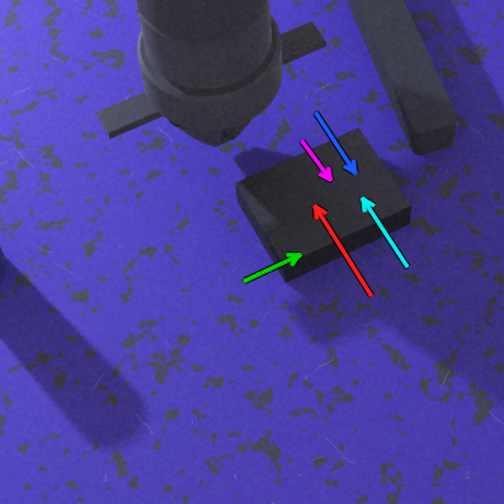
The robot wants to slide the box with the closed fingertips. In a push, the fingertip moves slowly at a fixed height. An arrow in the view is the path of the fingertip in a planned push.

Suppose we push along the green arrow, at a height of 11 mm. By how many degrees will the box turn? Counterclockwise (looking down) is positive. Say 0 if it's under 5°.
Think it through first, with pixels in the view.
The push goes from (245, 280) to (299, 255).
In the view, it goes mostly right.
The center of mass is at (322, 203).
The push's line passes below the center of mass.
Pushing right, below the center of mass, turns it counterclockwise.
Answer: 14
